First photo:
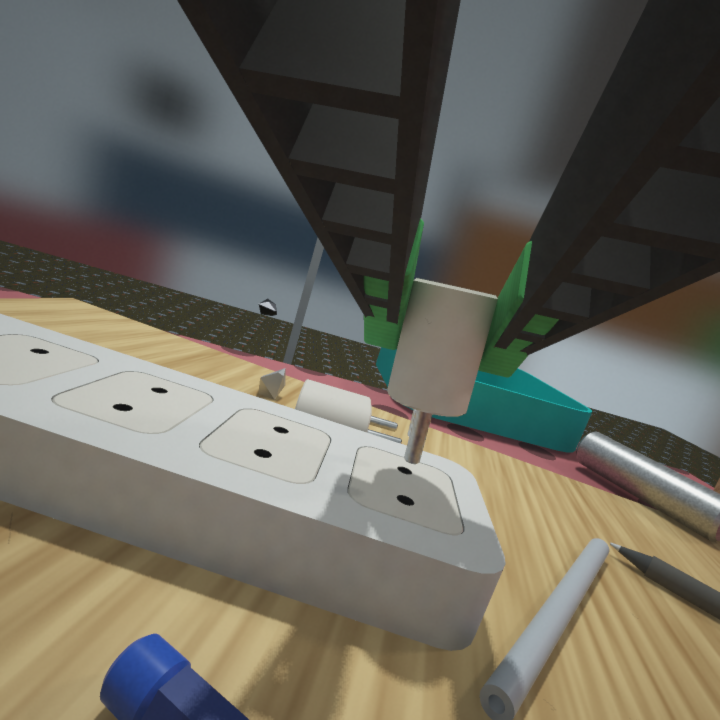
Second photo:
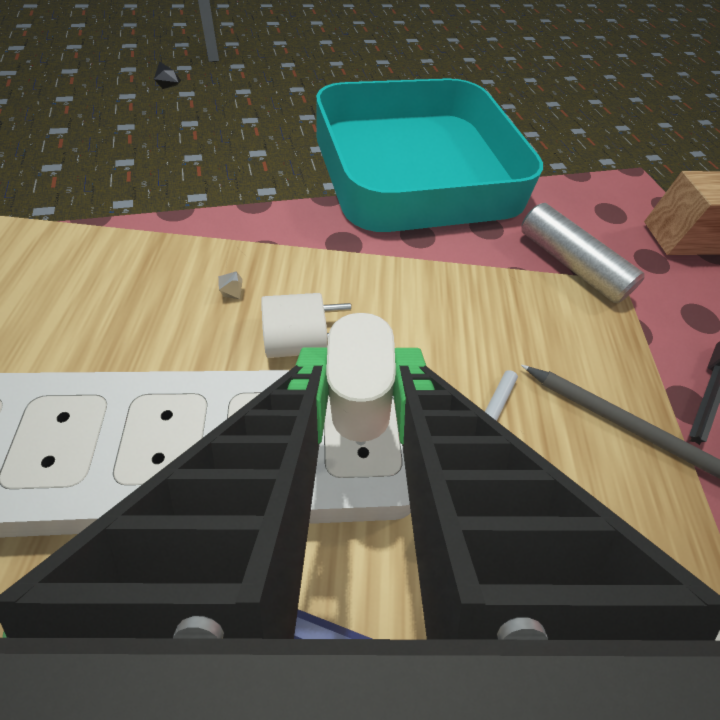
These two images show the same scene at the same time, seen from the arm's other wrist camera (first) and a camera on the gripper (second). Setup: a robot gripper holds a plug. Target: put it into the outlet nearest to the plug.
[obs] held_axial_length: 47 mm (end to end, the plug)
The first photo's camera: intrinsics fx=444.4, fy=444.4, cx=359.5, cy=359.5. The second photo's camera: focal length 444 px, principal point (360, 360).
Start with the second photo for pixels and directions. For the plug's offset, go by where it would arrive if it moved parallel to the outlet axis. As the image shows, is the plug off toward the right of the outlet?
No
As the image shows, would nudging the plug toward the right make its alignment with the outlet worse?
No
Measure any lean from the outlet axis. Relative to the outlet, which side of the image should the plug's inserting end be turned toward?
Left
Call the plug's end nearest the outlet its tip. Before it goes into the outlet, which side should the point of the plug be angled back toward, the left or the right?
It should be angled back toward the left.
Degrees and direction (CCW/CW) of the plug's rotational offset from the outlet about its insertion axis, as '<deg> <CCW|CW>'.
4 CW
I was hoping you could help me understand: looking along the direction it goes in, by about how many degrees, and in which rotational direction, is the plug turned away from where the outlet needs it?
4° clockwise
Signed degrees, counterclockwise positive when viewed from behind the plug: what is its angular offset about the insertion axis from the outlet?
-4
